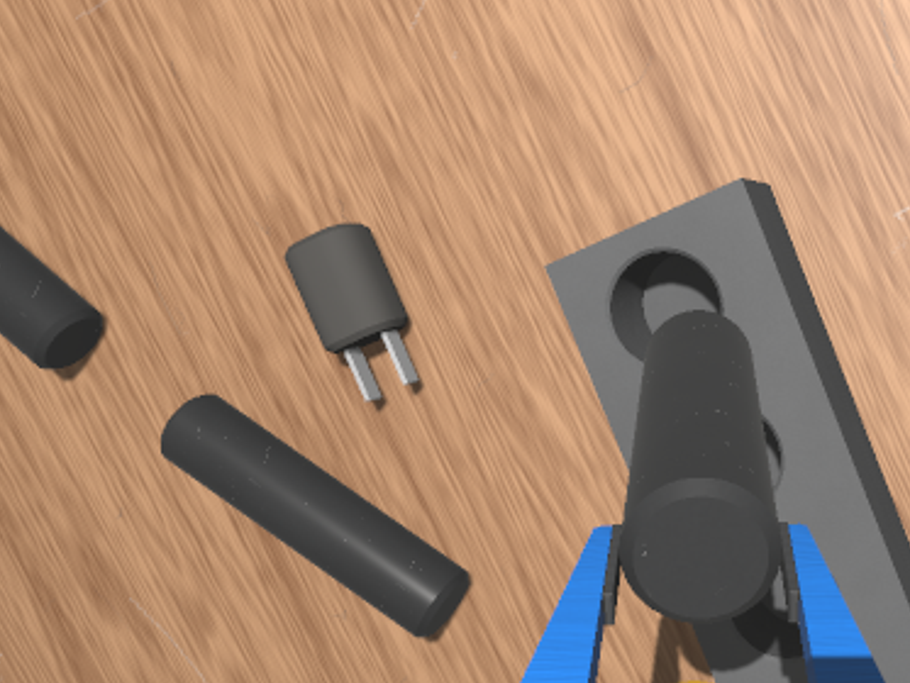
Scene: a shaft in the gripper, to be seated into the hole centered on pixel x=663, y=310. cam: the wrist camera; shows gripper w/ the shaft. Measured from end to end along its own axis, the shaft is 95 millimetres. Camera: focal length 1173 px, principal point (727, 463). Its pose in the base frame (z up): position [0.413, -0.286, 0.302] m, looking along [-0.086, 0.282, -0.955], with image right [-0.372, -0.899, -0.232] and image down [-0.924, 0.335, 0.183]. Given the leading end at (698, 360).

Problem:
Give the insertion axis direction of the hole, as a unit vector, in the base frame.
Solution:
[0.00, 0.00, -1.00]
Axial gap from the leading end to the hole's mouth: 26 mm
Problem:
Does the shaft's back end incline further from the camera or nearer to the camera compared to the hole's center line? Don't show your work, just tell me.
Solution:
Nearer
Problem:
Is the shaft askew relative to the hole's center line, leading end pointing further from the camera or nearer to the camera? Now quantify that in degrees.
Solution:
11 degrees further
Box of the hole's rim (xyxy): [608, 251, 719, 368]
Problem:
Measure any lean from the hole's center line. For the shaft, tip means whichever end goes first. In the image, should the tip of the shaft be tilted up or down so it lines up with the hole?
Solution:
down
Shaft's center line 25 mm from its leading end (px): (699, 397)
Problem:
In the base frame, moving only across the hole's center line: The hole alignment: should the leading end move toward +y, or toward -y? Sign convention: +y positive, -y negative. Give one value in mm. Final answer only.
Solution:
11
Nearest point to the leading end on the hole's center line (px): (629, 317)
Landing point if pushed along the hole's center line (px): (727, 349)
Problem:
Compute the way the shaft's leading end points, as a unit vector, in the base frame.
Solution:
[0.28, 0.16, -0.95]
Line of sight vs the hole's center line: 17 degrees
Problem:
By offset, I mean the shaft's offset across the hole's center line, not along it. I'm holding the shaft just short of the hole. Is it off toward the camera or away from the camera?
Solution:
It's off toward the camera.
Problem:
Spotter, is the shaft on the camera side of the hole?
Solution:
Yes
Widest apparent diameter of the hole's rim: 117 px
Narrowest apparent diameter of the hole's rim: 110 px
